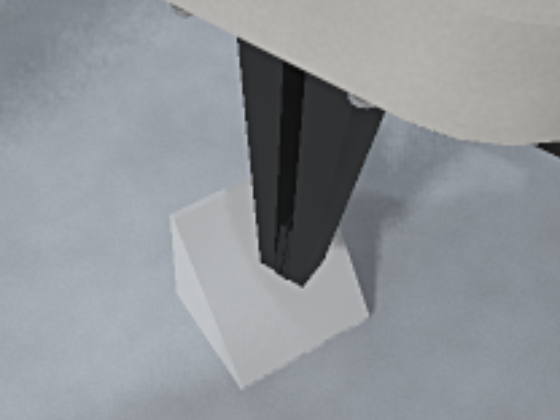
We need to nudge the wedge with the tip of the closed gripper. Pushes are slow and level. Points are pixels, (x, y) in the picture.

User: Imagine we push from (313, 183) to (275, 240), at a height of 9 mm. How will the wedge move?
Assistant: It slides along with almost no turn.
